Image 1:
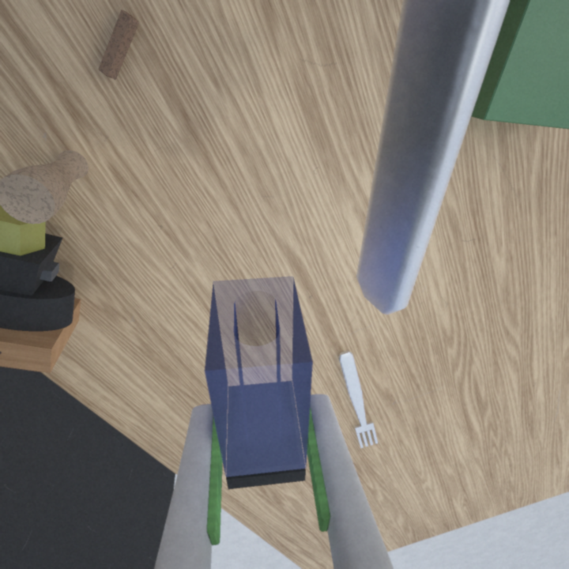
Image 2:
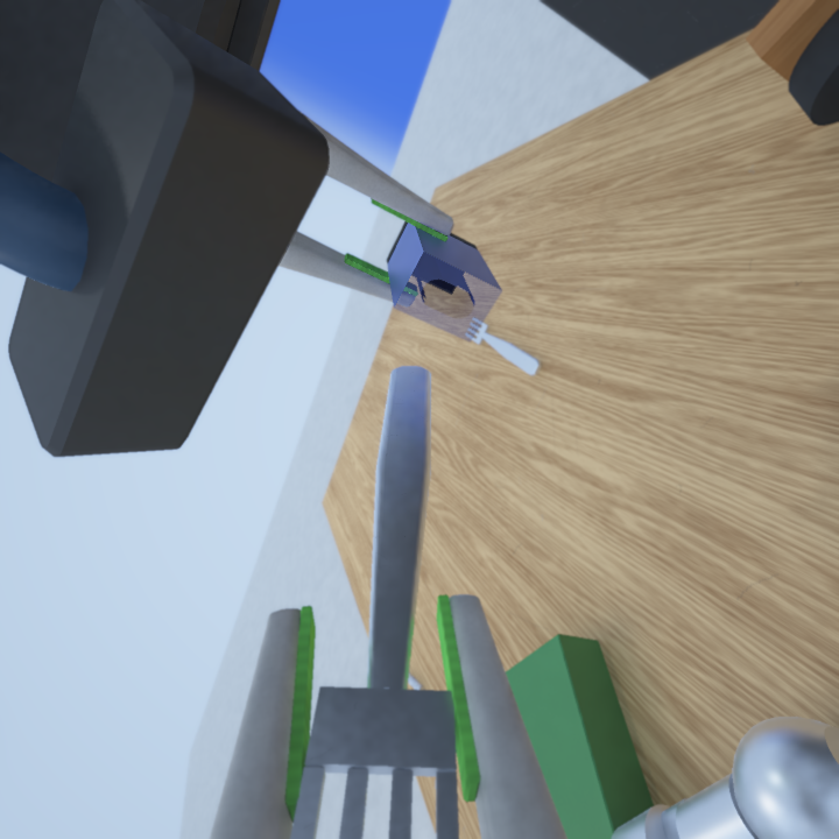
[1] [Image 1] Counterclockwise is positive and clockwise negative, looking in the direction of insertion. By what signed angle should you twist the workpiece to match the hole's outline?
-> -26°
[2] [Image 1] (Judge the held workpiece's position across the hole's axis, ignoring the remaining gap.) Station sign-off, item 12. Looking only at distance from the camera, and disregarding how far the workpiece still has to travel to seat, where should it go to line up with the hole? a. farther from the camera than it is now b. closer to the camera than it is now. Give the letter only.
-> b
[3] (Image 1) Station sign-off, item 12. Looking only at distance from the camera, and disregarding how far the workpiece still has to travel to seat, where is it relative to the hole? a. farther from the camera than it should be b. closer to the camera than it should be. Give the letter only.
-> a
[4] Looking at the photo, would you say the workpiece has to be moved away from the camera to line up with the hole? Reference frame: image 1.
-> No
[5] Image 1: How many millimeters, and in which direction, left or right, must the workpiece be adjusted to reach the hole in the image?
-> 24.5 mm, left
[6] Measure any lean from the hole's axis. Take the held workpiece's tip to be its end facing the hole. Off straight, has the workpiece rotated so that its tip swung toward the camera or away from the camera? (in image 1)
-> Away from the camera
